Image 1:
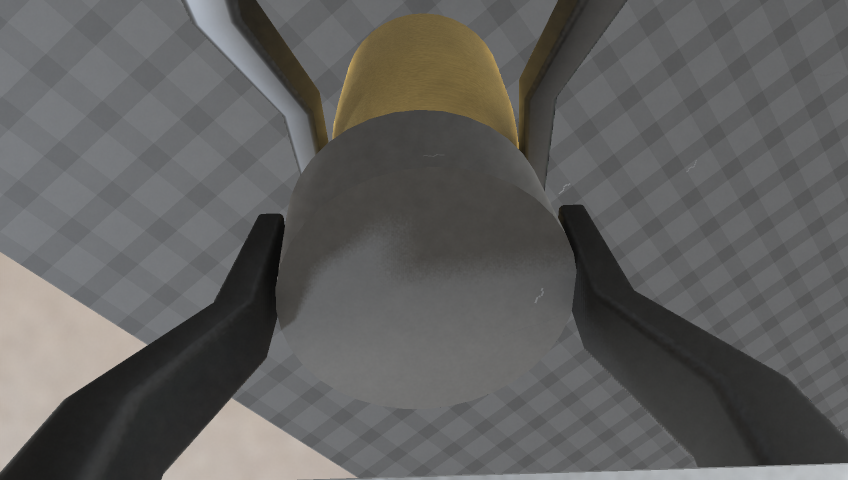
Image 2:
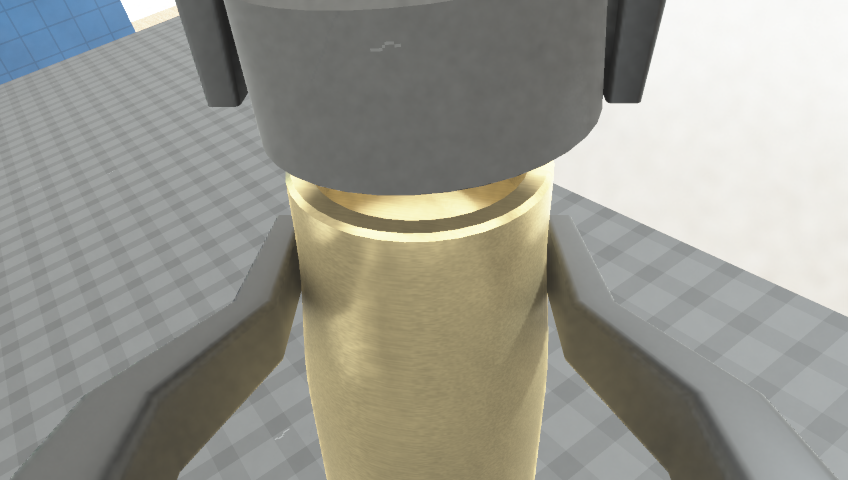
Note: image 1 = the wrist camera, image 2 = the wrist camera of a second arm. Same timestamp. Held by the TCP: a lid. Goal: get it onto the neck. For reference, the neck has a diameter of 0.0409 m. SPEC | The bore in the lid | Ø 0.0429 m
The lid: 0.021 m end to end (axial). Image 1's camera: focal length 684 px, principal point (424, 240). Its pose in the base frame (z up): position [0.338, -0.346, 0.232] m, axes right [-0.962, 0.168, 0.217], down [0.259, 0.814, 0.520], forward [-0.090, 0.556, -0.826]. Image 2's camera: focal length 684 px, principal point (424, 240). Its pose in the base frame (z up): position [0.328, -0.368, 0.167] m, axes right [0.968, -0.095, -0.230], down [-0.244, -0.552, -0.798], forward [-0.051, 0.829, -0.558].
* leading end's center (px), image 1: (417, 231)
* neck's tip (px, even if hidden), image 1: (427, 222)
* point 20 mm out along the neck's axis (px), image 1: (429, 279)
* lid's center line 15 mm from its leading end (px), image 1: (425, 280)
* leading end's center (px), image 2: (429, 108)
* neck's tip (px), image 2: (419, 155)
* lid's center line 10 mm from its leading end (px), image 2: (421, 37)
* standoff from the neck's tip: 10 mm
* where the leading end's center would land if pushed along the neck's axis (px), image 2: (430, 169)
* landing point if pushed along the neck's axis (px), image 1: (417, 205)

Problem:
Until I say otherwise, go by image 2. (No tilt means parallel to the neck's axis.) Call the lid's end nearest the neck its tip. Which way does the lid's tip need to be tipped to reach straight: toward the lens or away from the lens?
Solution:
Away from the lens, by 3°.

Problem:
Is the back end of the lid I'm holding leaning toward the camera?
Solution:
No.

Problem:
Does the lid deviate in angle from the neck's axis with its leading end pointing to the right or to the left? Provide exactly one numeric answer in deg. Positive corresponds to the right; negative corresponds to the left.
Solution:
4

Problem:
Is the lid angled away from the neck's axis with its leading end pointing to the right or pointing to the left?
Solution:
right

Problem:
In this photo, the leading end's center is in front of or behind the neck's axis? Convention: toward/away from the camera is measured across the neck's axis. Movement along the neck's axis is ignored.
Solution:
in front

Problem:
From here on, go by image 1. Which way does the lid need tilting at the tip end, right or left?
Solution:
Right

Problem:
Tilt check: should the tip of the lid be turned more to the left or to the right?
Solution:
right

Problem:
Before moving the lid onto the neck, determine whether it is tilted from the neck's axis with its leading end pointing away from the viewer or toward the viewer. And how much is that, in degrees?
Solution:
2° toward

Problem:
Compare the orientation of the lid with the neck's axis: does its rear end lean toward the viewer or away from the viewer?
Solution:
away
